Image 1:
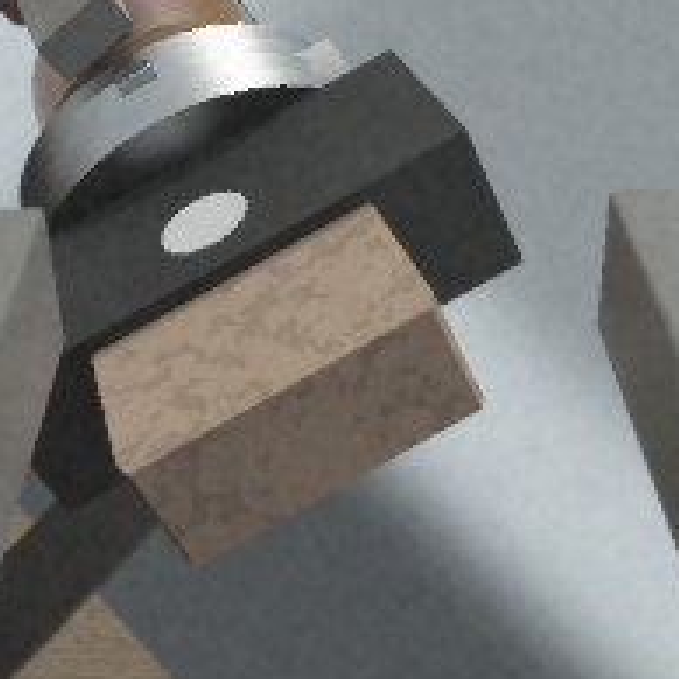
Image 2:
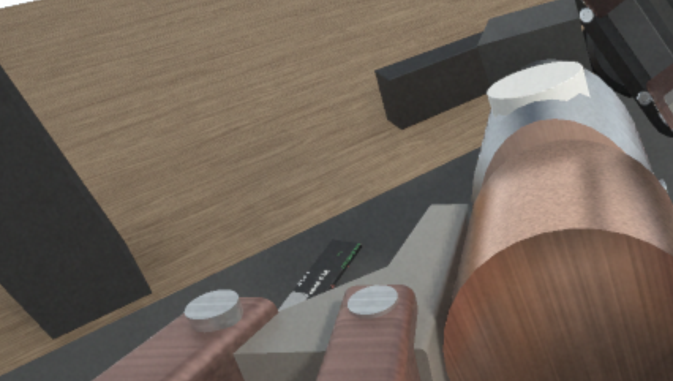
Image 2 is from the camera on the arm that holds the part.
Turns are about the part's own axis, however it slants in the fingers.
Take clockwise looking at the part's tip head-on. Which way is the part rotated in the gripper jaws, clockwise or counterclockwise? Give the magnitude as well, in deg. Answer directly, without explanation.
12.7° clockwise

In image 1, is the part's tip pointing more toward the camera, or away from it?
toward

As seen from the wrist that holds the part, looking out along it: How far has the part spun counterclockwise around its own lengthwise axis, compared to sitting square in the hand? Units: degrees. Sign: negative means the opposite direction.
+12.7

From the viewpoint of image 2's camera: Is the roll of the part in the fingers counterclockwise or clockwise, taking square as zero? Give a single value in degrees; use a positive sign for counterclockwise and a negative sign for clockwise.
+12.7

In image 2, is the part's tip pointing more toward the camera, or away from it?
away

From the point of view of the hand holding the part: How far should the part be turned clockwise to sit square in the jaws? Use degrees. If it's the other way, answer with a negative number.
+12.7
